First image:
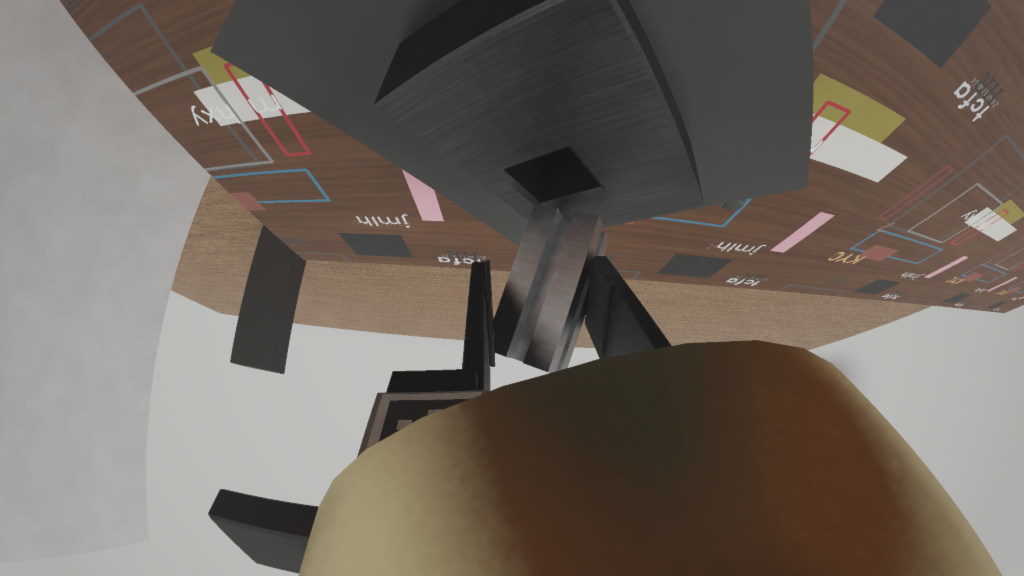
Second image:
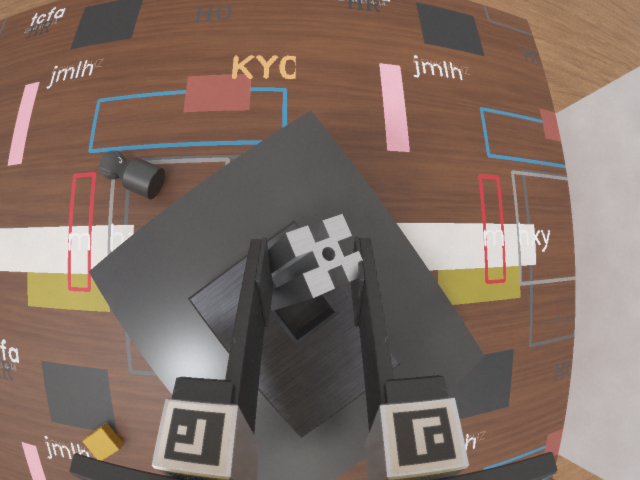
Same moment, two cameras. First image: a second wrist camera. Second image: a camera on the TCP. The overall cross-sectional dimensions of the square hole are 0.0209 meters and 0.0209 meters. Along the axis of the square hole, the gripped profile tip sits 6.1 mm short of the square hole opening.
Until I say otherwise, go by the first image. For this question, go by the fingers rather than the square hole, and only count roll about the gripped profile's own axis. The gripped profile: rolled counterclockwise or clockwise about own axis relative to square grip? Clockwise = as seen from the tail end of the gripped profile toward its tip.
Counterclockwise

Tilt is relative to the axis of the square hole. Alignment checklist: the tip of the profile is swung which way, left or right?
right

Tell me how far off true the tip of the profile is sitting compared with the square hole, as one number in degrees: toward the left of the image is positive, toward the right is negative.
-17°

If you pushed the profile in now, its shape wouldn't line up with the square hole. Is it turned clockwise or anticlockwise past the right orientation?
It's turned clockwise past it.

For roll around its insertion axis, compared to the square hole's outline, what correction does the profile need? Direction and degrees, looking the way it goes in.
Counterclockwise 15°

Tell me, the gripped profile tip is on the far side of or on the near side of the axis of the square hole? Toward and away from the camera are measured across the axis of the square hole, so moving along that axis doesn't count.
Far side

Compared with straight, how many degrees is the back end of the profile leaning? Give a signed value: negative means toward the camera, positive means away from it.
+9°

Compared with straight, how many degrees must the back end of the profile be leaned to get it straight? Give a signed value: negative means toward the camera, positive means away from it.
-9°

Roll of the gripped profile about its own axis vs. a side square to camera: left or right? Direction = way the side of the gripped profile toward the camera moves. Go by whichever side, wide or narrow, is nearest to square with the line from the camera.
Left

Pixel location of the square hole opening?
(553, 181)

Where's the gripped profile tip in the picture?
(573, 222)

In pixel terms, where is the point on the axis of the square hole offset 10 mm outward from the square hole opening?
(552, 211)

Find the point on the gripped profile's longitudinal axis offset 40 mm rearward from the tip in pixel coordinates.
(532, 346)

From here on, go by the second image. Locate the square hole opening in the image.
(302, 308)

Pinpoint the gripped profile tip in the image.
(283, 279)

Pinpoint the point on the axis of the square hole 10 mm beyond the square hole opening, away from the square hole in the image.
(304, 310)

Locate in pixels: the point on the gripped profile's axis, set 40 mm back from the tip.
(321, 257)

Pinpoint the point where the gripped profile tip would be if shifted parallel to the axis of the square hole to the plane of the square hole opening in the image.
(283, 279)

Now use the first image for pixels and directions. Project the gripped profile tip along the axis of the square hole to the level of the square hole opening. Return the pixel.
(573, 206)

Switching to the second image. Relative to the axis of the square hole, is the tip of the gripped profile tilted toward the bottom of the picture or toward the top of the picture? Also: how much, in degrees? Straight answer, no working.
Down, 11 degrees

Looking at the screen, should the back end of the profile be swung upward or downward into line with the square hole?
downward
